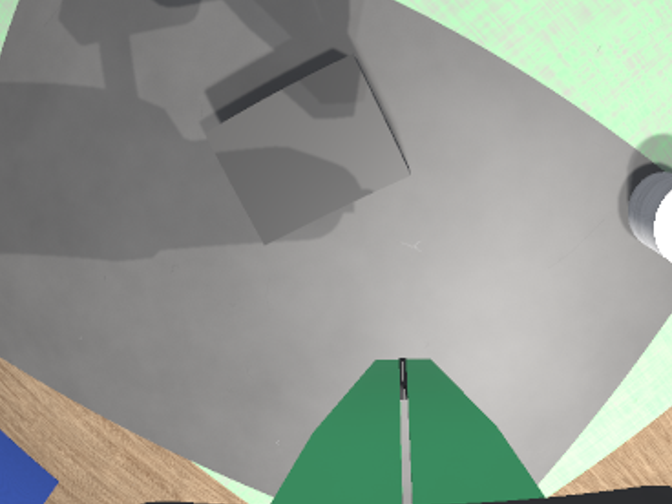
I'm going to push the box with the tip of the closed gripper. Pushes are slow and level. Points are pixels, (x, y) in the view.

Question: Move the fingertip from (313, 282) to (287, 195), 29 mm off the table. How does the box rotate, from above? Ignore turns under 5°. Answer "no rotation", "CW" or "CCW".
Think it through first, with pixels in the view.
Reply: In the view, it goes mostly up.
The center of mass is at (310, 148).
The push's line passes left of the center of mass.
Pushing up, left of the center of mass, turns it clockwise.
Answer: CW
